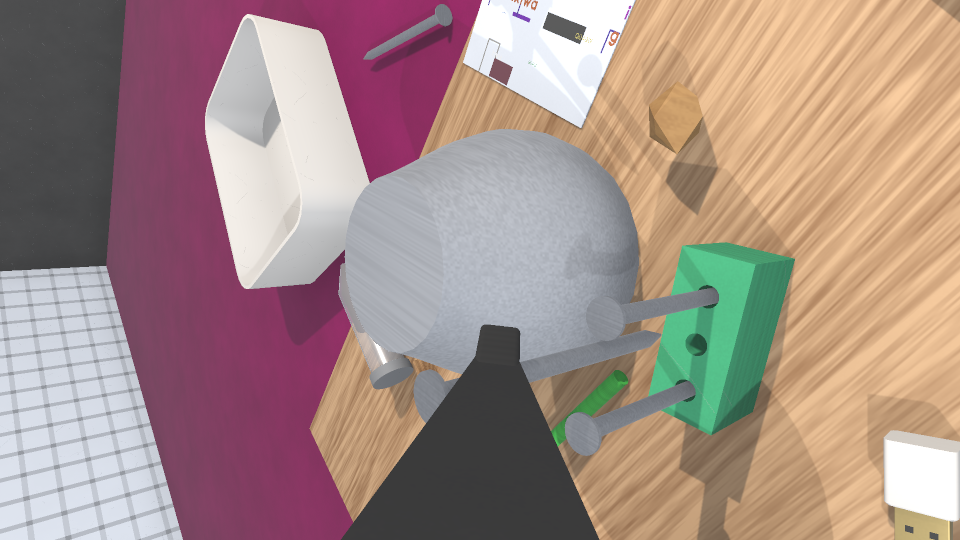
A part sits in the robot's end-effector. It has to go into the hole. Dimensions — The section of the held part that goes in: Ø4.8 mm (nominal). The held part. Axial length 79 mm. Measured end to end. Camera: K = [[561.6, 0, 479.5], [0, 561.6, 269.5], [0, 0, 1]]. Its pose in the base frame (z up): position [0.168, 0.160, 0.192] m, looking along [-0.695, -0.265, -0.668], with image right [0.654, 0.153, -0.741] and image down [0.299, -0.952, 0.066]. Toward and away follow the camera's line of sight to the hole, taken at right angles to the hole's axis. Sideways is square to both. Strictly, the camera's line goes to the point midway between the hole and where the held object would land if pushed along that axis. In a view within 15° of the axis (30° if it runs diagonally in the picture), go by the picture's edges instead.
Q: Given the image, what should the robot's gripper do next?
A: Move the part 6 mm down in the image and 2 mm away from the camera. Then slide it straight in.
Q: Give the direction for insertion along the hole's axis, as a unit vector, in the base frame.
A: [0.00, 0.00, -1.00]
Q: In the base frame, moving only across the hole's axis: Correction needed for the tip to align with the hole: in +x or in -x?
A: +x
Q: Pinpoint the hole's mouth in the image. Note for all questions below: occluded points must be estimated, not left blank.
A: (696, 344)
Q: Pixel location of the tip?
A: (660, 334)
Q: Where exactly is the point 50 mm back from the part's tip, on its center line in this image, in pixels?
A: (537, 368)
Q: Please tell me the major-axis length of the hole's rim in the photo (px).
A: 24 px
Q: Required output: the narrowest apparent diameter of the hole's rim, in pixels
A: 21 px
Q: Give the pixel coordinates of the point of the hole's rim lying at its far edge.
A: (686, 347)
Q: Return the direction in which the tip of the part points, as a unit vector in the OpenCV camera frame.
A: [0.76, -0.08, 0.65]
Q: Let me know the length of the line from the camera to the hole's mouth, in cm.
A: 18.5 cm
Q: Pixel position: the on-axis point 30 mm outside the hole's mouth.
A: (642, 362)
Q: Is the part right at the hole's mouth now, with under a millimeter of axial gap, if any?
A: no
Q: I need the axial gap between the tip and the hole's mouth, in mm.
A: 20 mm
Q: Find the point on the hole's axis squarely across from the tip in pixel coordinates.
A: (661, 355)
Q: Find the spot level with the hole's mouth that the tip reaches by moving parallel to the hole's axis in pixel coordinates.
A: (695, 325)
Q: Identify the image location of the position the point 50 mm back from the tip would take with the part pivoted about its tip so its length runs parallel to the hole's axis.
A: (541, 367)
